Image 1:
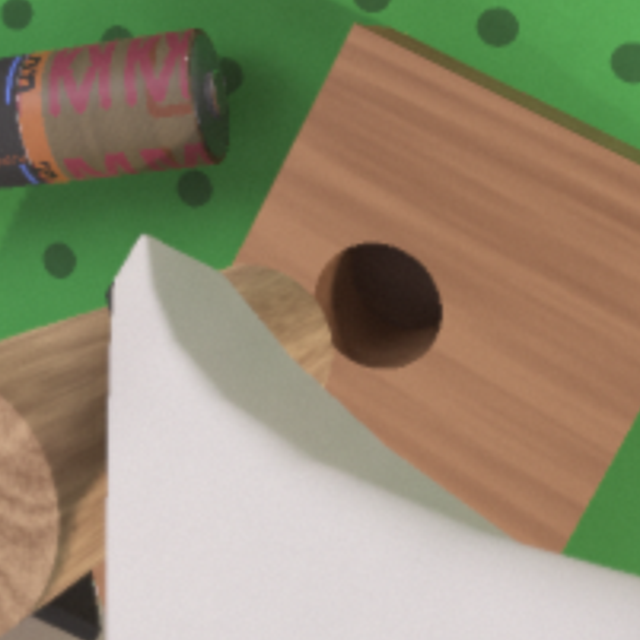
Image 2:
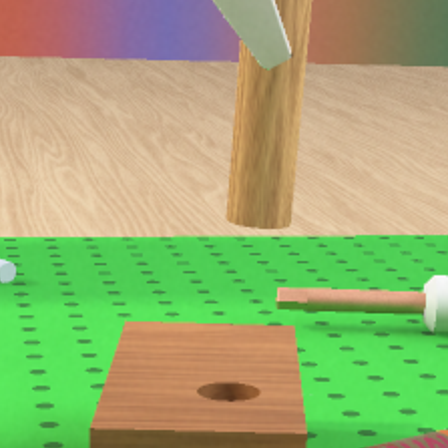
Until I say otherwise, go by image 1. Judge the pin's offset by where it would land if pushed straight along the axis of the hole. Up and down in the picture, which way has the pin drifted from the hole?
Up
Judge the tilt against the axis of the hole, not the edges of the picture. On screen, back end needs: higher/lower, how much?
Lower, 2°
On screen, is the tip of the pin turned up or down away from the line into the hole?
down
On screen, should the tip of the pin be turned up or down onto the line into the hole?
up
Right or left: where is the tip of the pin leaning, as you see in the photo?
right
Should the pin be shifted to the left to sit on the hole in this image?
No
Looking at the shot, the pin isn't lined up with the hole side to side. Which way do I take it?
Right
